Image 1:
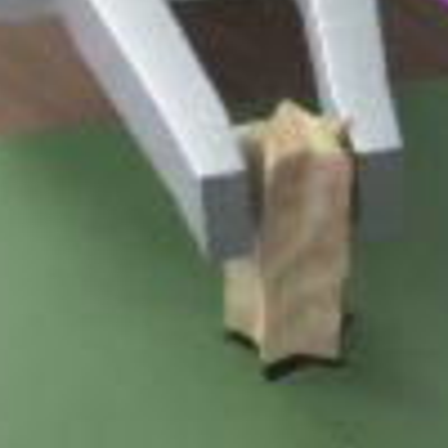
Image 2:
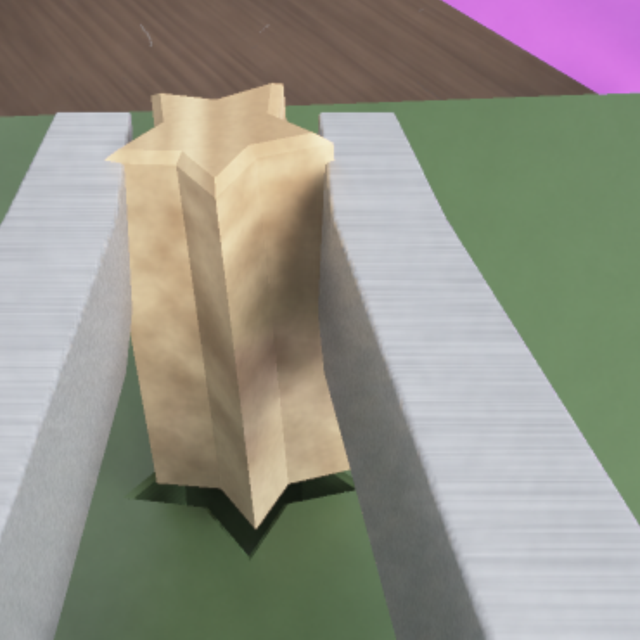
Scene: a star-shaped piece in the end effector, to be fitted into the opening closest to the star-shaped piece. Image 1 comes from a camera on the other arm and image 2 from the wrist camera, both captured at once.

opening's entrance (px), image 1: x=295, y=337
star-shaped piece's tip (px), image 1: x=288, y=334
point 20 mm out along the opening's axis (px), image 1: x=292, y=233
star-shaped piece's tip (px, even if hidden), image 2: x=254, y=459
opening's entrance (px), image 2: x=243, y=464
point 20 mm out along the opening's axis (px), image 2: x=239, y=298
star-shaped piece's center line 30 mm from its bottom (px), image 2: x=223, y=198
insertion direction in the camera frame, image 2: [0.03, 0.84, 0.55]
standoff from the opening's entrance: 0.7 mm
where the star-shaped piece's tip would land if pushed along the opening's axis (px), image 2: x=254, y=465
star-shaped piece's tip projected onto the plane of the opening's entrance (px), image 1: x=288, y=337
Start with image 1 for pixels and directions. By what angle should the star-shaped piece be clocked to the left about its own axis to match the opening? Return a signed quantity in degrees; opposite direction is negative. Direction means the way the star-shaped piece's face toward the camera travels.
-2
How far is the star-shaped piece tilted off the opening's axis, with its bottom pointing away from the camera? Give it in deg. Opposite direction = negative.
-1
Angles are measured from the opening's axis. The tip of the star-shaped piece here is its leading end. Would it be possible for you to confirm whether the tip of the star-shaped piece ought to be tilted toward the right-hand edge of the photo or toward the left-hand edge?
It ought to be tilted toward the right-hand edge.
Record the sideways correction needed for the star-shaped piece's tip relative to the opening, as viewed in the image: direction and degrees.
Right, 4°
